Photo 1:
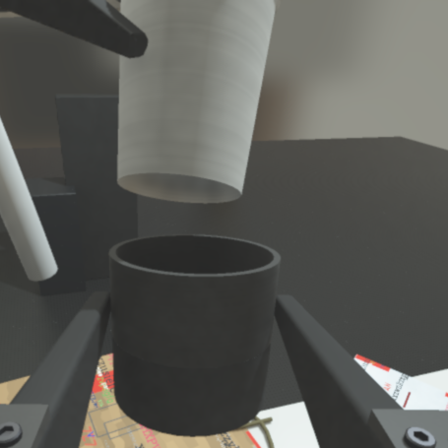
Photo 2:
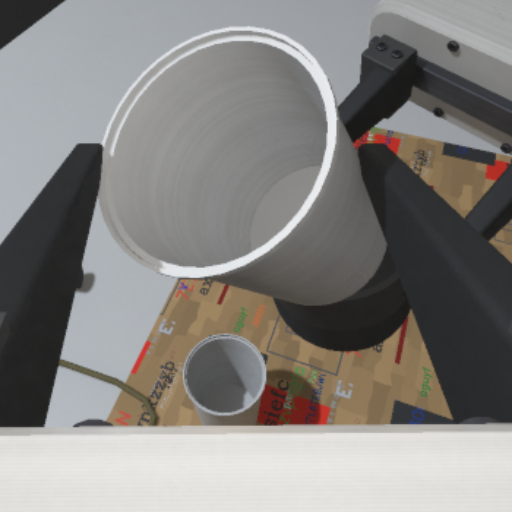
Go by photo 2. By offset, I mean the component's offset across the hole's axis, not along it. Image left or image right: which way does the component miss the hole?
Image left
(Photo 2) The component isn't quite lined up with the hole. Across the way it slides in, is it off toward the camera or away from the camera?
toward
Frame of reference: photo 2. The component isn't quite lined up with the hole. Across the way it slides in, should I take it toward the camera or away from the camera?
away
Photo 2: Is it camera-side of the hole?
Yes.
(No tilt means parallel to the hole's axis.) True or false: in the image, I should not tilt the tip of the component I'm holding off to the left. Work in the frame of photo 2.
False
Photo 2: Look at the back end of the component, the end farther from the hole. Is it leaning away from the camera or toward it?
Toward it
